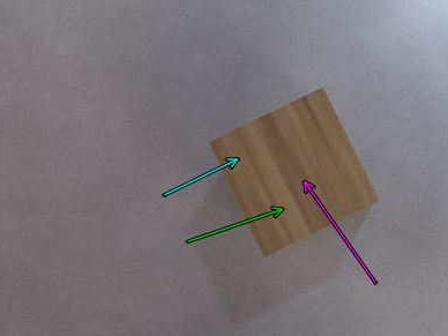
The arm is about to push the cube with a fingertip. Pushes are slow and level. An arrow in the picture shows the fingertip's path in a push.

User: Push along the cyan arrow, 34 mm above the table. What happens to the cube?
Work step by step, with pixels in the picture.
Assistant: The push goes from (164, 195) to (237, 159).
In the picture, it goes mostly right.
The center of mass is at (298, 175).
The push's line passes above the center of mass.
Pushing right, above the center of mass, turns it clockwise.
Answer: It slides, and turns clockwise by about 15° (seen from above).
